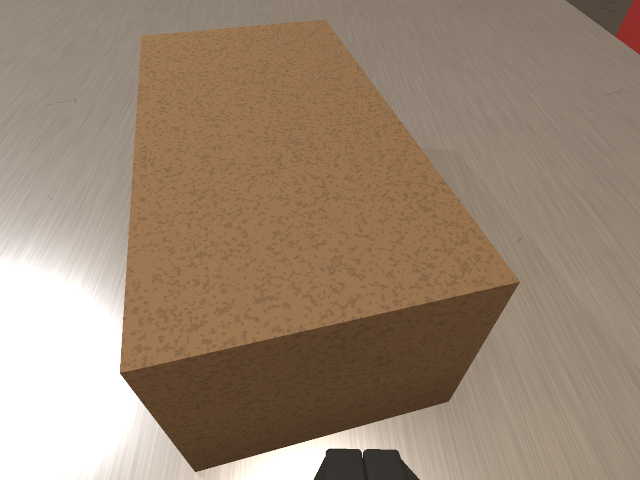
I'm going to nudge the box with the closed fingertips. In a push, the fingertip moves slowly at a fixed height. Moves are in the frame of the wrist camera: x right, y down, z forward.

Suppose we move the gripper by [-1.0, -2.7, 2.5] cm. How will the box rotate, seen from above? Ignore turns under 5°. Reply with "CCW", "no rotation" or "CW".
no rotation
